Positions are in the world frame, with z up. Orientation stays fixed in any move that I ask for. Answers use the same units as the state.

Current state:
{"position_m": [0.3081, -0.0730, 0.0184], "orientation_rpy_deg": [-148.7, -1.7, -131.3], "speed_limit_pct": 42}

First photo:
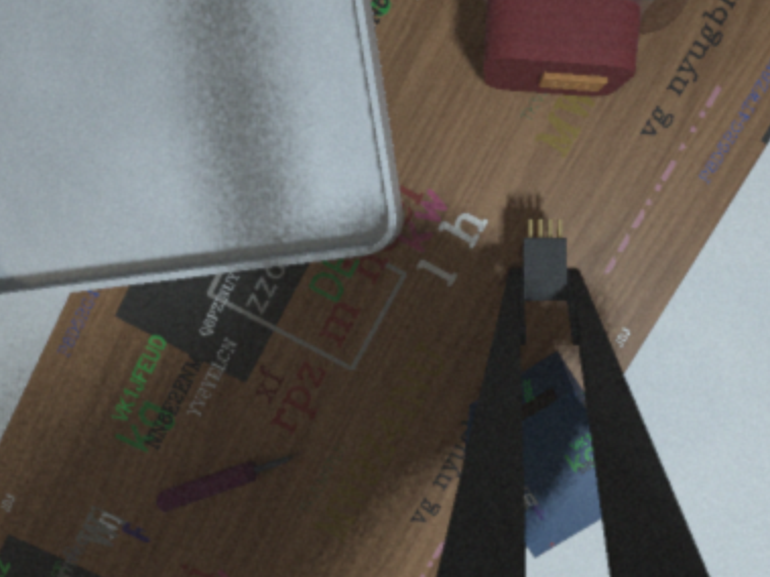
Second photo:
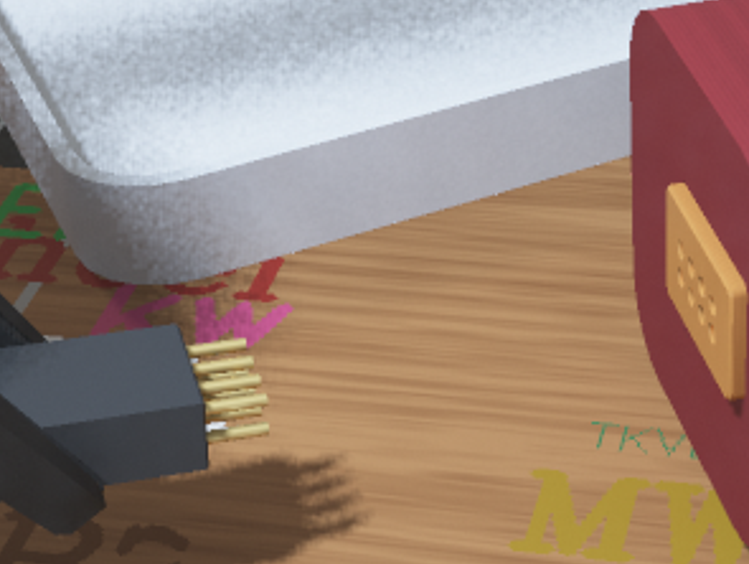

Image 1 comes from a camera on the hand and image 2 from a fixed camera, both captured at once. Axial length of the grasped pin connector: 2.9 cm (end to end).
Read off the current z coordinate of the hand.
0.0184
